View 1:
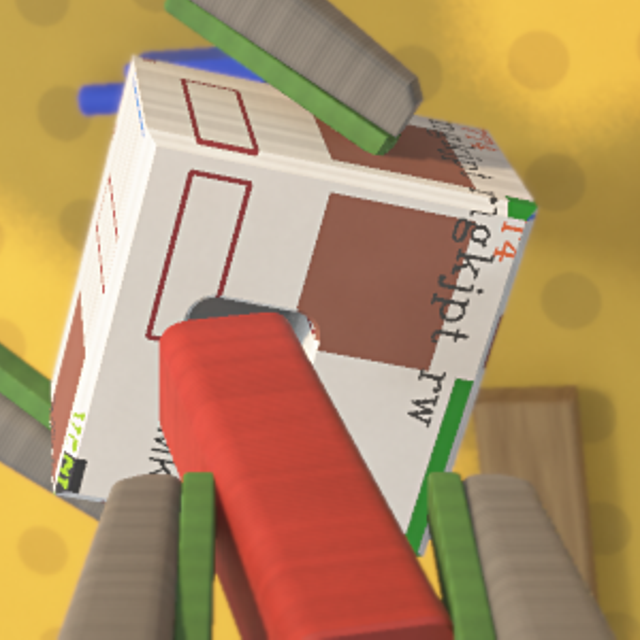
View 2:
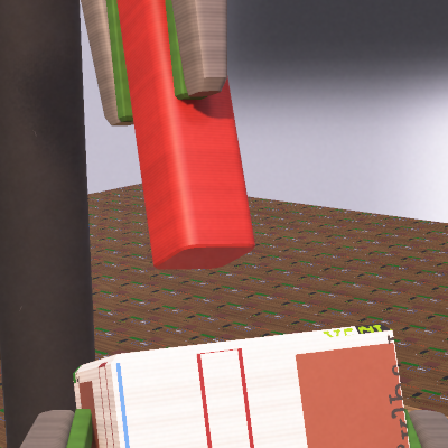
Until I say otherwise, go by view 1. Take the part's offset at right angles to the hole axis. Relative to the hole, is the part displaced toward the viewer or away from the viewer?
Toward the viewer

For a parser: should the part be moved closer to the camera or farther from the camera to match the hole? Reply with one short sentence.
It should be moved farther from the camera.

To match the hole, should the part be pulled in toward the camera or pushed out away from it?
Pushed out

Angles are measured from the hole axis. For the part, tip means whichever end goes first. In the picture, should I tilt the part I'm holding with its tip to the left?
No

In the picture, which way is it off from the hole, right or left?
left

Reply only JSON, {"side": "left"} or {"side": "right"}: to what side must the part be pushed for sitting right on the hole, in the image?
{"side": "right"}

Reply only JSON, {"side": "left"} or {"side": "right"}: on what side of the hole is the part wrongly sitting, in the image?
{"side": "left"}

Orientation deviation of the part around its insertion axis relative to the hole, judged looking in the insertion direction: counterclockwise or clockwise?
counterclockwise

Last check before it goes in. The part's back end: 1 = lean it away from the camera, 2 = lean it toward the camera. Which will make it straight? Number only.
2

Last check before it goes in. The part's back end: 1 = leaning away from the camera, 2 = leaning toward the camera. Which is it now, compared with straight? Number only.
1
